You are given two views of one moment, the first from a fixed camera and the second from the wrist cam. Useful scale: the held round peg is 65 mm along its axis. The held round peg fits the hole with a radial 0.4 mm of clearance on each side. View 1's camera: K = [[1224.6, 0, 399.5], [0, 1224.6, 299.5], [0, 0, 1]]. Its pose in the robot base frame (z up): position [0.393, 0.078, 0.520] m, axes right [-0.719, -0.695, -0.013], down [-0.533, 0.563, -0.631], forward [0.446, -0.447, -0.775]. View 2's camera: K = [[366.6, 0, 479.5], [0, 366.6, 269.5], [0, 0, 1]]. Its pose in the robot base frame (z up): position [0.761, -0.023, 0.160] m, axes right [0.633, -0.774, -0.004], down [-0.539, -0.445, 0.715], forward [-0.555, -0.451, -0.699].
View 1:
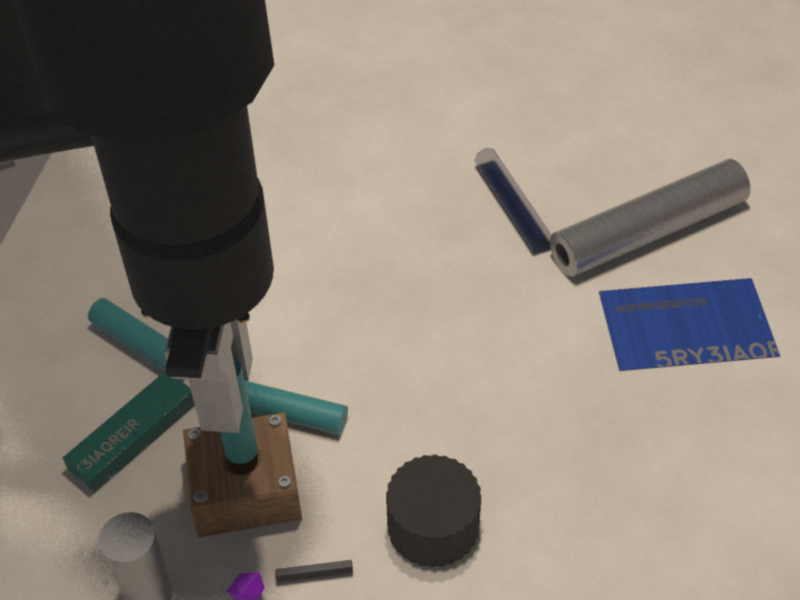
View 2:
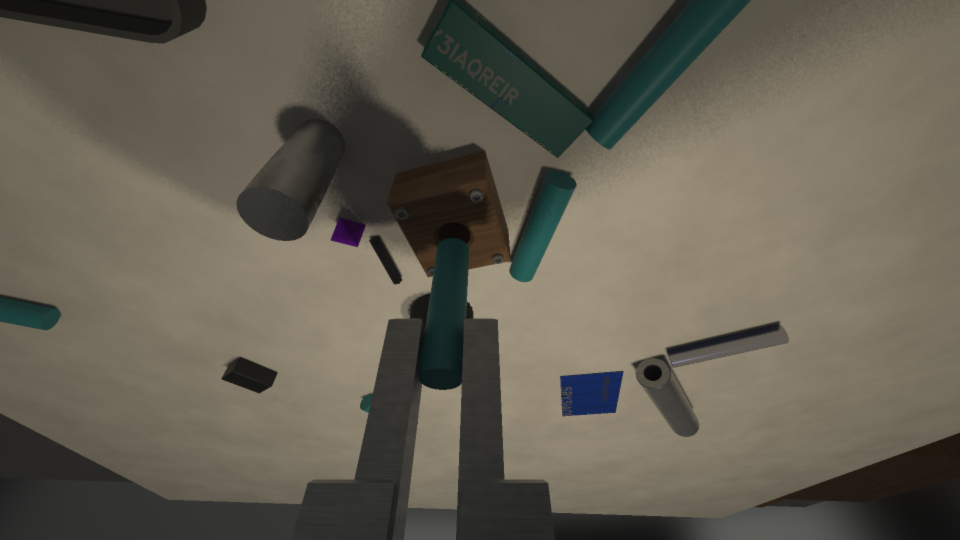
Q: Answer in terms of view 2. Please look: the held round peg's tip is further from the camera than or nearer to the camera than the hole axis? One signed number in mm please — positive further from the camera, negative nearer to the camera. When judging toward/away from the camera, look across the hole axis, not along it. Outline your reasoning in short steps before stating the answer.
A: View 2: tip at (453, 250), hole at (453, 237)
View 1: tip at (241, 449), hole at (241, 458)
Let g be the gap along the axis, d the offset away from view 2's camera, and s the offset to the right in view 2
s ≈ 0.1 mm
In view 2 it looks 5.9 mm out along the axis: 0.65 g + 0.76 d = 5.9
In view 1 it looks 4.0 mm out along the axis: 0.54 g - 0.37 d + 0.76 s = 4.0
Solving: g = 7.9 mm, d = 1.0 mm
=> +1.0
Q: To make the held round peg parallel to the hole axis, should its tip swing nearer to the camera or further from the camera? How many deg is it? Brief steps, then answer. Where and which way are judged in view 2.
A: If it were straight, the held round peg would be seen about 43° from end-on
It's seen about 43° from end-on
Its rear end leans 43 - 43 = 0°
=> 0°
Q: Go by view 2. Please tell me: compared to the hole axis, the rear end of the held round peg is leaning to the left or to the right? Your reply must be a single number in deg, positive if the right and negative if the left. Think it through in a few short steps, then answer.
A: Tip at (453, 250)
50 mm back along its center line: (444, 342)
If it were straight, that would be at (445, 342)
The difference has a component of 1.4 px to the left
At about 2.72 px/mm, that's 1.4 / 2.72 = 0.5 mm
Its rear end leans asin(0.5 / 50) = 1° that way, so its tip points to the right
=> -1
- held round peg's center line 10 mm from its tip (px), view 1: (238, 438)
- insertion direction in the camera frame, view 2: [0.00, -0.72, 0.70]
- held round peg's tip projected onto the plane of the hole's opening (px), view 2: (454, 239)
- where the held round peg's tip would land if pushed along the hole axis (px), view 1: (243, 458)
